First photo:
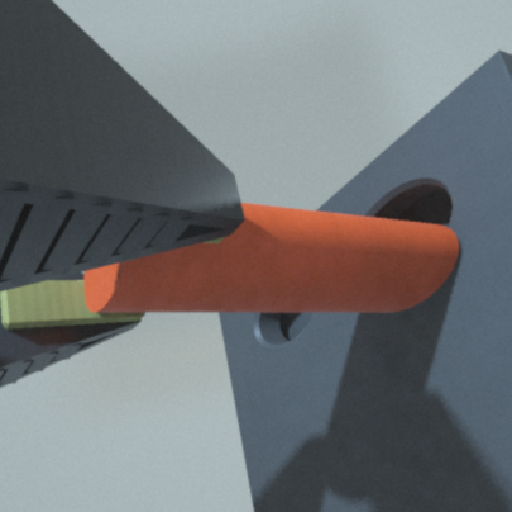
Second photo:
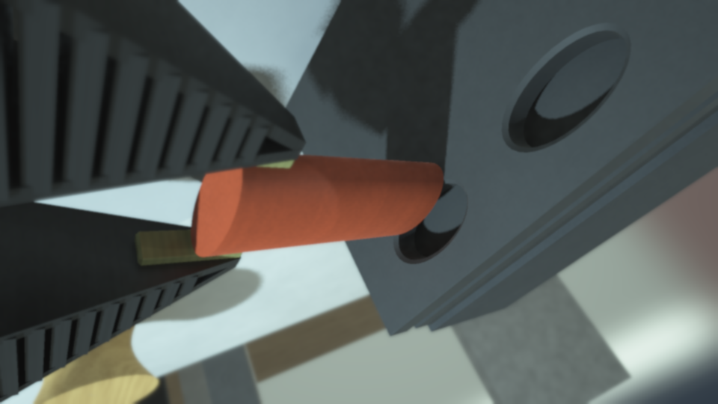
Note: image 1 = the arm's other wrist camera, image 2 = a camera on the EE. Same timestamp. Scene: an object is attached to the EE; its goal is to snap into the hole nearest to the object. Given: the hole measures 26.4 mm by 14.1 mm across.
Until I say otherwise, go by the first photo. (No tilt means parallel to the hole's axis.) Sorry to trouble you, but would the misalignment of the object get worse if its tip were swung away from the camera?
No
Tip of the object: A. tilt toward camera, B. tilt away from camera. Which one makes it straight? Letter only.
B
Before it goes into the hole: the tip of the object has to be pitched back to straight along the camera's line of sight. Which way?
Away from the lens
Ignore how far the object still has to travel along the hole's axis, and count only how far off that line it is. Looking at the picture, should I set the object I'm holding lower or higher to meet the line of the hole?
higher
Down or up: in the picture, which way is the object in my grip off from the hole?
down
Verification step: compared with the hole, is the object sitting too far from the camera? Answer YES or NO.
NO
